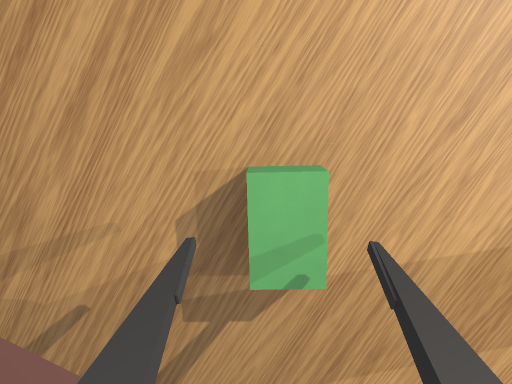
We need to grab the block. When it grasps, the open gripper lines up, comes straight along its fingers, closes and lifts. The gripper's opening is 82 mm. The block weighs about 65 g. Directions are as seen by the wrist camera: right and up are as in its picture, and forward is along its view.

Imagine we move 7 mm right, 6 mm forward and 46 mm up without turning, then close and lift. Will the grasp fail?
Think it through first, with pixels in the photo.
Open fingertips: (211, 147) and (376, 149)
Their height above the table: 28 mm
Way in: clear.
Between the pads: nothing. They close 8 mm to the side of it.
Answer: Yes.
